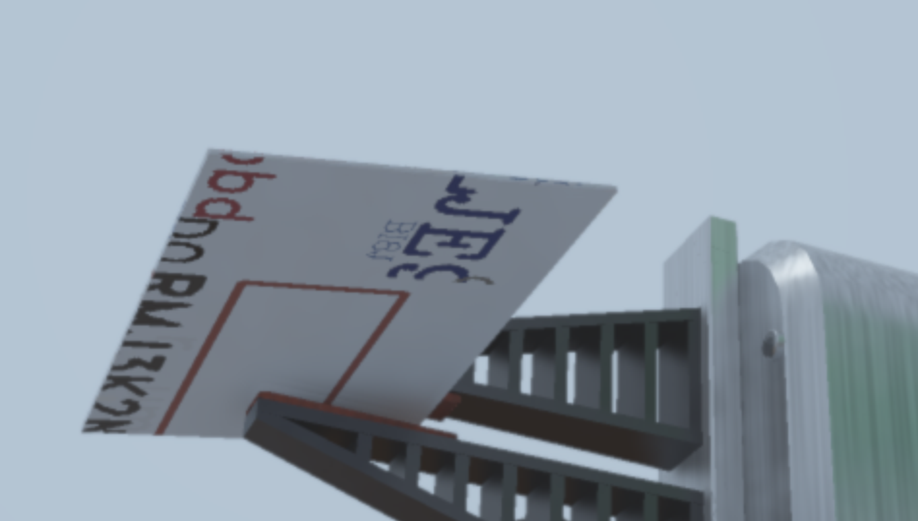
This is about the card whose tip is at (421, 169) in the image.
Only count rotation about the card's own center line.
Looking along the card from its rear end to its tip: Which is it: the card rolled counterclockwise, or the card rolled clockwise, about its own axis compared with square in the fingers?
clockwise
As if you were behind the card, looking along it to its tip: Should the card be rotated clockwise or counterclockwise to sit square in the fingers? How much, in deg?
10 degrees counterclockwise
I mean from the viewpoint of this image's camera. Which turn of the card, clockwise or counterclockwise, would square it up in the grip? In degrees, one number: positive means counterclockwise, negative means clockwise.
-10
